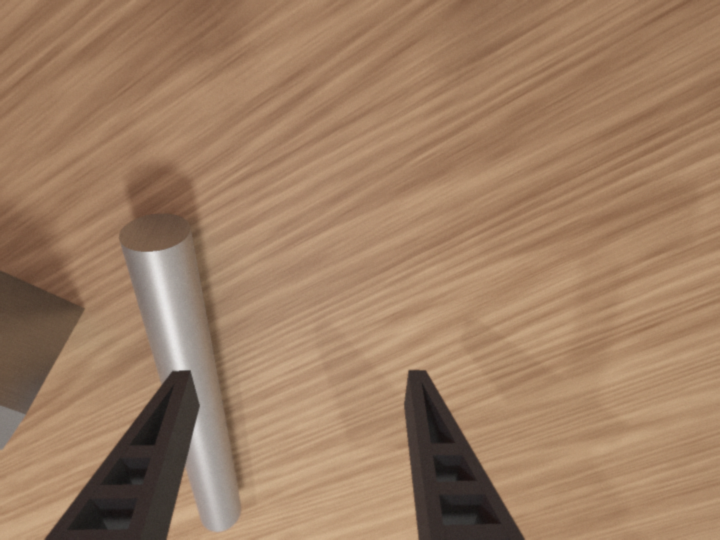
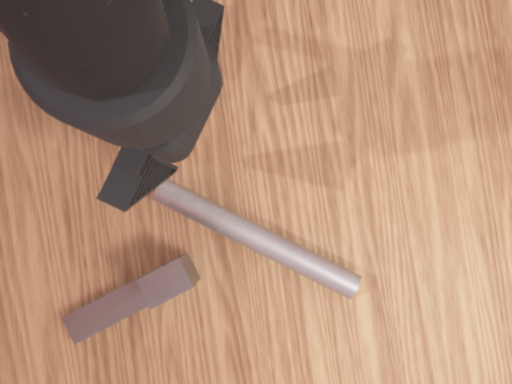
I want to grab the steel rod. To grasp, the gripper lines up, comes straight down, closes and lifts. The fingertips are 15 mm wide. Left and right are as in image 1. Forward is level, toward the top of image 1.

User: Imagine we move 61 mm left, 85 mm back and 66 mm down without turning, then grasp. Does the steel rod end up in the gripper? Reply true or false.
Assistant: true
